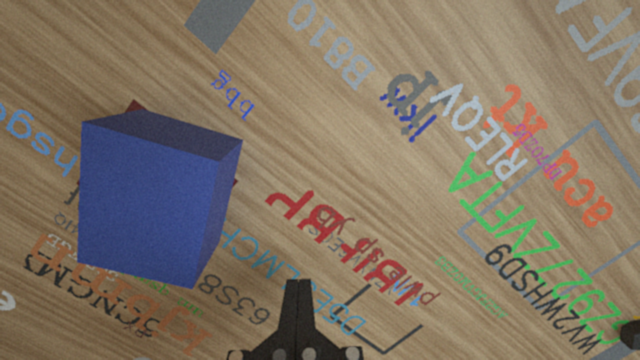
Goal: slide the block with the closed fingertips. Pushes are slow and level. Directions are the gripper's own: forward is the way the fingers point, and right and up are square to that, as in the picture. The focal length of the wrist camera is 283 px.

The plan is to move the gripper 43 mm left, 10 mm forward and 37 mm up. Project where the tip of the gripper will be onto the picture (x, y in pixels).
(191, 222)

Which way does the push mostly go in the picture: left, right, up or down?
left

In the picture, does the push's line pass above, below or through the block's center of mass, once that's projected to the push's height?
Through it

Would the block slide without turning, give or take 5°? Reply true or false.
true

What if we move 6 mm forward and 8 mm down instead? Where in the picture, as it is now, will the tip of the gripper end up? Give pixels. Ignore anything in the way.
(301, 291)

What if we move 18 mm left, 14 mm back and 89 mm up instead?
(202, 135)
